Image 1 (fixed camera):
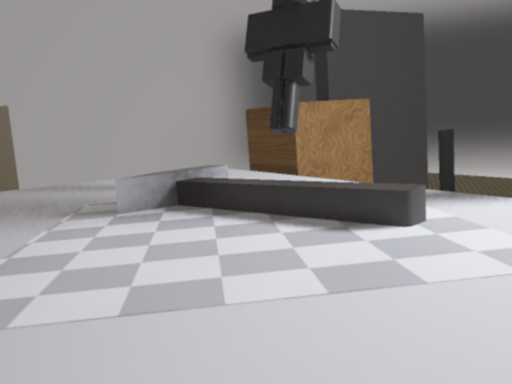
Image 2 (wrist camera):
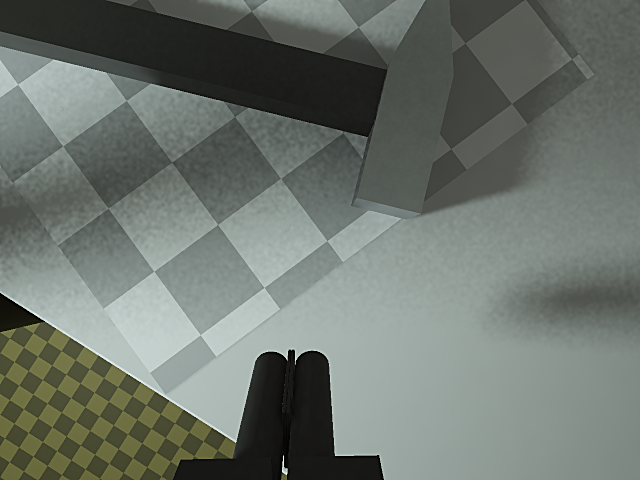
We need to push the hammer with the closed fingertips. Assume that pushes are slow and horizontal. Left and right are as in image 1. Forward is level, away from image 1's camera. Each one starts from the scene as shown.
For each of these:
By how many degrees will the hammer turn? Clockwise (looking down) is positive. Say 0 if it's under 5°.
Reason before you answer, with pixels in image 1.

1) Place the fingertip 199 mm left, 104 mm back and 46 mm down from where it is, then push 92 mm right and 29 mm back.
Center of mass: [191, 187]
Path: [82, 196] to [174, 193]
Looking along the push, its line passes 48 mm right of the center of mass.
Pushing on the right turns it counterclockwise.
Answer: -47

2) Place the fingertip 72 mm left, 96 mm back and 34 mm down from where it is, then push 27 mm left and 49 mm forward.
Center of mass: [191, 187]
Path: [215, 174] to [193, 171]
Looking along the push, its line passes 17 mm right of the center of mass.
Pushing on the right turns it counterclockwise.
Answer: -26

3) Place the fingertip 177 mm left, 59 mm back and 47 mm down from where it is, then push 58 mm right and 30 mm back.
Center of mass: [191, 187]
Path: [118, 190] to [168, 189]
Looking along the push, its line passes 13 mm right of the center of mass.
Pushing on the right turns it counterclockwise.
Answer: -12
